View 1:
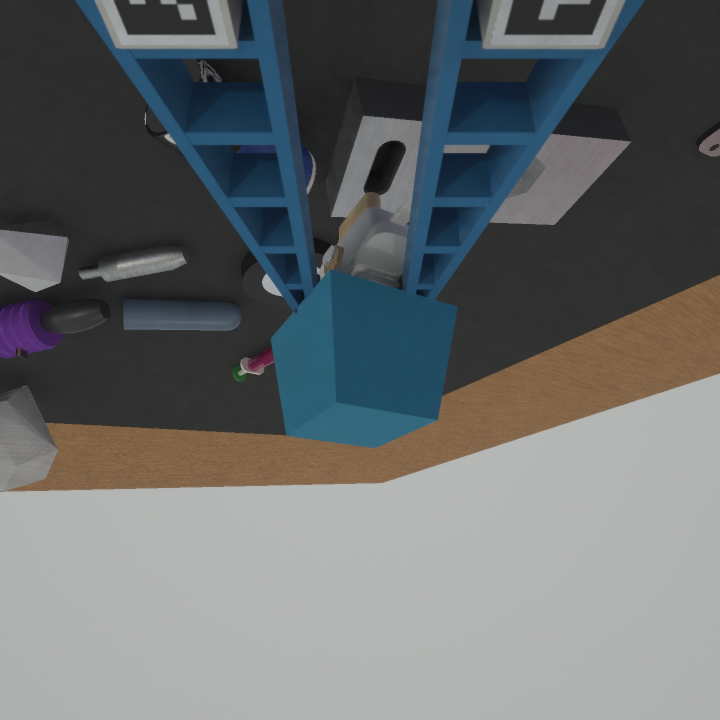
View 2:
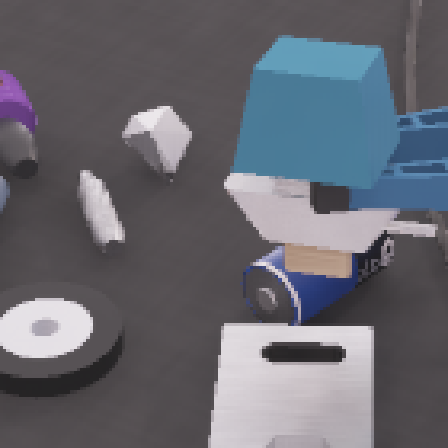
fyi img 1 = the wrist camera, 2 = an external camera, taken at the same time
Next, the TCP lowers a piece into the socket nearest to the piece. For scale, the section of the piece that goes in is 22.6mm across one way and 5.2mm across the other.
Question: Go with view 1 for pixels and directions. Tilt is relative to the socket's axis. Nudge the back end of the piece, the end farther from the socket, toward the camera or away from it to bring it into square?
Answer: Away from it
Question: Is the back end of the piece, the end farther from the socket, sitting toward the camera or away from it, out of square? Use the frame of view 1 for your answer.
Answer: Toward the camera
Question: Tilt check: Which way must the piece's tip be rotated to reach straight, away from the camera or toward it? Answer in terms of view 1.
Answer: The tip must be rotated 4° toward the camera.
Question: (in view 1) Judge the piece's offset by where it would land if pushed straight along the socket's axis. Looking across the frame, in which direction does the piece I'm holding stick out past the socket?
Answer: To the left.
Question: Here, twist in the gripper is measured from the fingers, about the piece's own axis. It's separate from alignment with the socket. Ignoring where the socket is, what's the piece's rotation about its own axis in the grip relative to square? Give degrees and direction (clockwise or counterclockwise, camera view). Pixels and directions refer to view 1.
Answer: 28° clockwise
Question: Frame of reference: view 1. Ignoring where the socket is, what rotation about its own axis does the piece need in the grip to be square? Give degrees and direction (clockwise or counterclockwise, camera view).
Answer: 28° counterclockwise
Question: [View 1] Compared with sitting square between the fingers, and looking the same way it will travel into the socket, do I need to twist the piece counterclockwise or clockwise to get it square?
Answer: counterclockwise
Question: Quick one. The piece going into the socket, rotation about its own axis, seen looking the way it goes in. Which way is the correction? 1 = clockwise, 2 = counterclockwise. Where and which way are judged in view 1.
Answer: 2
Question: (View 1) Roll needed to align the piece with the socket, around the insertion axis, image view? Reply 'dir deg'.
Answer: ccw 14
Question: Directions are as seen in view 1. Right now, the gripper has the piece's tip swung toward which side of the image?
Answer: Right
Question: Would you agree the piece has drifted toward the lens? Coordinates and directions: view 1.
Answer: Yes
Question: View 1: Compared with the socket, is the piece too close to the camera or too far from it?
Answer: Too close
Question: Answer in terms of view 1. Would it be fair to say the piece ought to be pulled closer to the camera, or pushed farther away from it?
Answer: pushed
